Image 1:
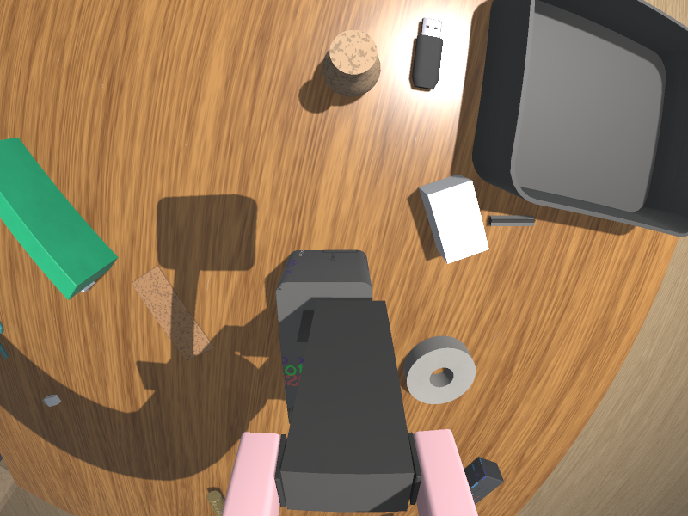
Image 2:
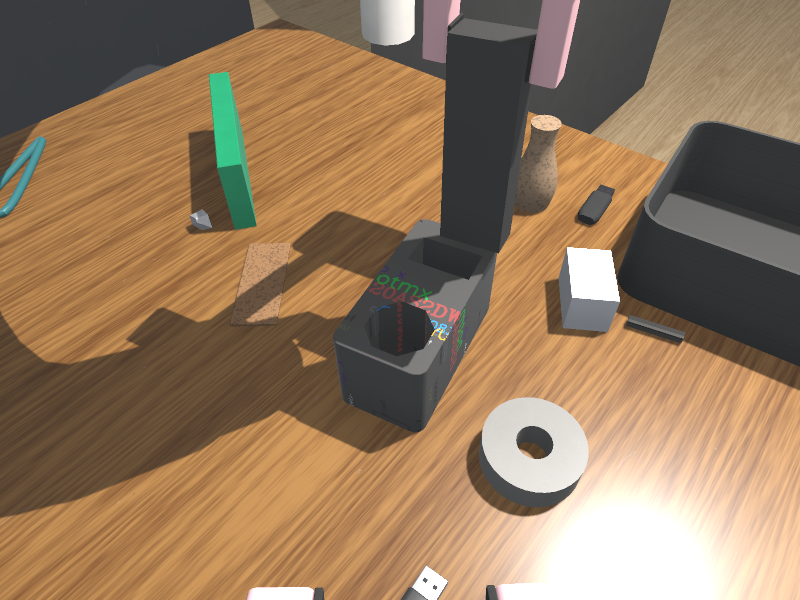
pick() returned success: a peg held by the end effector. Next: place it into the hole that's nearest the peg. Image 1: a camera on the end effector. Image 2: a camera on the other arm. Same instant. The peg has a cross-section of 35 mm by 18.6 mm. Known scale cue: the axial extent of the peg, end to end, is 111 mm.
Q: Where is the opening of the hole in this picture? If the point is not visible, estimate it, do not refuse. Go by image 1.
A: (328,326)
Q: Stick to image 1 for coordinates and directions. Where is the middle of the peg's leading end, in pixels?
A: (350,316)
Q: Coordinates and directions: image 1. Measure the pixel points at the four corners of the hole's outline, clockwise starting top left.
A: (294,309), (362,309), (362,342), (296,342)
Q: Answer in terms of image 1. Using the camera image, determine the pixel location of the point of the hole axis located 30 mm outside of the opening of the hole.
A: (326,356)
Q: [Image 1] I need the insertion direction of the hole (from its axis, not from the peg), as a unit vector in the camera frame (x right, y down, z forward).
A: [0.00, -0.34, 0.94]
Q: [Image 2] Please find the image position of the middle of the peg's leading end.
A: (475,235)
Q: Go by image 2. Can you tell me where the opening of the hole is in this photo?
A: (445,257)
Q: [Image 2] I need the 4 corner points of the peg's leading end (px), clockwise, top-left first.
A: (452,217), (510,234), (498,253), (439,236)
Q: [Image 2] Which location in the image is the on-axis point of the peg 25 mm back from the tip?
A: (478,198)
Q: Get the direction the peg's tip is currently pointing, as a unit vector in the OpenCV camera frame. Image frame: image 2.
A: [0.02, 0.70, 0.71]
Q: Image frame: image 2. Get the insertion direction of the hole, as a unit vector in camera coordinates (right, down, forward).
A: [0.01, 0.68, 0.74]
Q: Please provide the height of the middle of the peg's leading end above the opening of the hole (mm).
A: 12 mm
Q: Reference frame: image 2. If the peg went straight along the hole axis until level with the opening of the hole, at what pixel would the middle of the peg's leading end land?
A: (473,250)
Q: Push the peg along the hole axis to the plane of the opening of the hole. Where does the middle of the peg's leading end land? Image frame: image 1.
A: (350,306)
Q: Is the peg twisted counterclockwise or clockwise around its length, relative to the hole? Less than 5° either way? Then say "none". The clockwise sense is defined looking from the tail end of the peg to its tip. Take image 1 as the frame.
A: none
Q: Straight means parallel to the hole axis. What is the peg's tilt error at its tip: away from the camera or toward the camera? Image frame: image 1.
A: The tip is off by 2° away from the camera.
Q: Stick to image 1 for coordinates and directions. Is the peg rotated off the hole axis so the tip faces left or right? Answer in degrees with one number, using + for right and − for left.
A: +1
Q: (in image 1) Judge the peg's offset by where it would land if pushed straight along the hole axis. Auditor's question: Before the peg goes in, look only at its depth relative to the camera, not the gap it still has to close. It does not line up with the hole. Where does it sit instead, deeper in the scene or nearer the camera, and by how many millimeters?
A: Nearer the camera, 13 mm
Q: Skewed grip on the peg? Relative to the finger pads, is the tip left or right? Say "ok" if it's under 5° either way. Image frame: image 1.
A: ok
